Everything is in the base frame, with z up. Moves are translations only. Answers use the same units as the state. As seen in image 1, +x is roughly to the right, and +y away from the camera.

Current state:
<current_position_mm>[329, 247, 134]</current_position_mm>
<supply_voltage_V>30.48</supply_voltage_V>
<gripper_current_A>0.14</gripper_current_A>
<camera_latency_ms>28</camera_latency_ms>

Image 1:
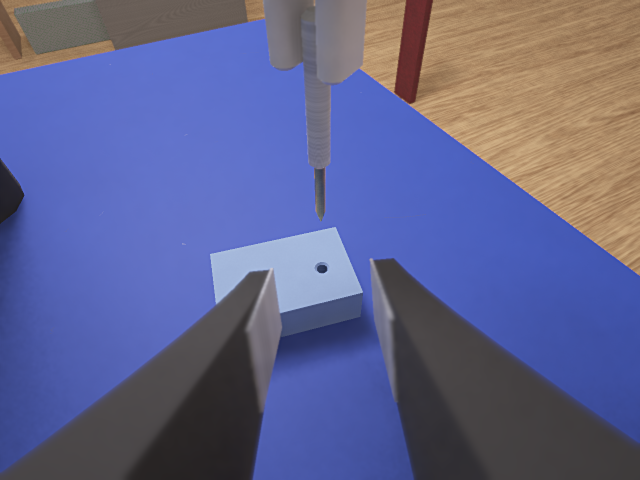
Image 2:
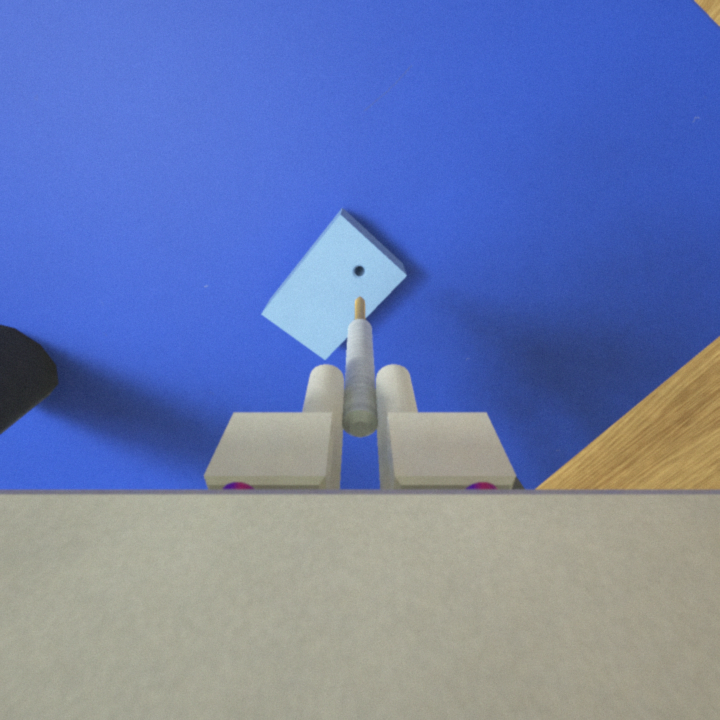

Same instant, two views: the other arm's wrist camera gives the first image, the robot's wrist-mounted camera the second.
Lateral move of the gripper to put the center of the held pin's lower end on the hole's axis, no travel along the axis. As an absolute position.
[329, 247, 134]

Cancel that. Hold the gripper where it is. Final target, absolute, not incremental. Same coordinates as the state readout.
[329, 247, 134]
